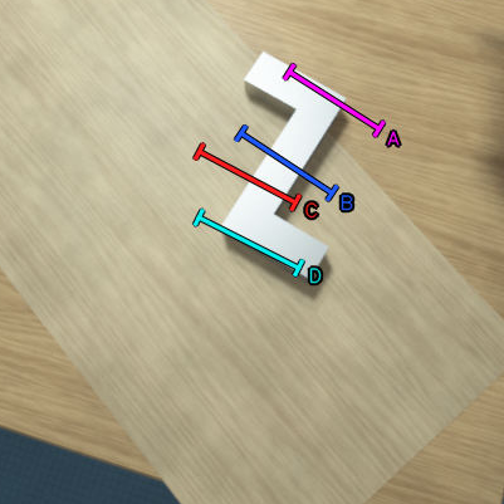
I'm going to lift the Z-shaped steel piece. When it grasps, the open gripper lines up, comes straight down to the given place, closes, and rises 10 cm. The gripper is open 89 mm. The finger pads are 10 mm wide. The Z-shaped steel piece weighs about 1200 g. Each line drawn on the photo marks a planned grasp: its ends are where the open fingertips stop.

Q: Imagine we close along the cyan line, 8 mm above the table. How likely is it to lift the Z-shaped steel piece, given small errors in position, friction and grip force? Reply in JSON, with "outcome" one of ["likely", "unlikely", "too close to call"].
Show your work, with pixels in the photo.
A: Open fingertips: (198, 217) and (298, 268)
Way in: a finger hits the Z-shaped steel piece at (298, 269).
Answer: {"outcome": "unlikely"}
